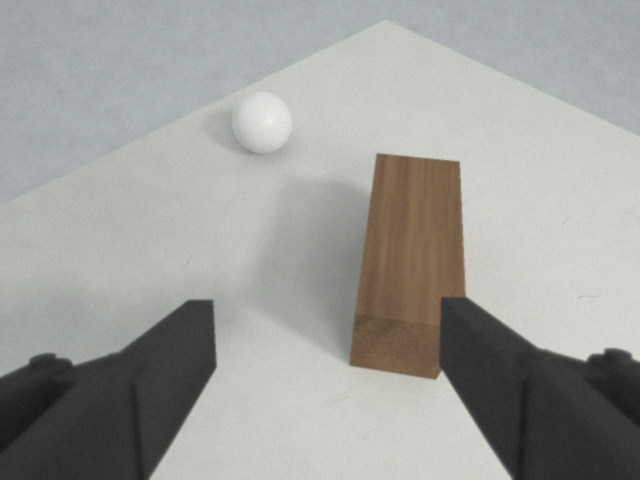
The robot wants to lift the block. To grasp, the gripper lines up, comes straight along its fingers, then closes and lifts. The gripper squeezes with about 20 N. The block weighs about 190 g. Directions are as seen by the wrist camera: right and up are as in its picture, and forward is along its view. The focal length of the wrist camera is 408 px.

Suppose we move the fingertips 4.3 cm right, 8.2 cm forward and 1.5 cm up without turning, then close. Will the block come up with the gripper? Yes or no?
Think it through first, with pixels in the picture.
Open fingertips: [335, 271] and [475, 269]
Their height above the table: 3.9 cm
Way in: clear.
The fingers overlap it by 4.6 cm from their tips.
Width at the pads: 5.4 cm
Once gripped, the pads press on it head-on.
Weight: about 190 g
Center of mass: [405, 262]
The pads can hold that.
Answer: Yes

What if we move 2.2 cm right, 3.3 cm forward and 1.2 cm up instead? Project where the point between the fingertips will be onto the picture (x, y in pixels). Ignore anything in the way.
[380, 284]

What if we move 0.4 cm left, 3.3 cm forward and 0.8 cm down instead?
[315, 334]
